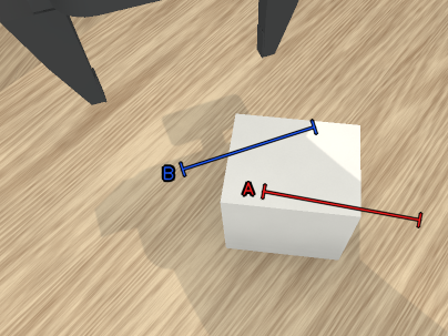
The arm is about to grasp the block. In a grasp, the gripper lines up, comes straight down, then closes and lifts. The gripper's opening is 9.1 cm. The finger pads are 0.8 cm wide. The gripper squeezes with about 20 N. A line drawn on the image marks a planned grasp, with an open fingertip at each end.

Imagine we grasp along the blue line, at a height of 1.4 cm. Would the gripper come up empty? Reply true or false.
true
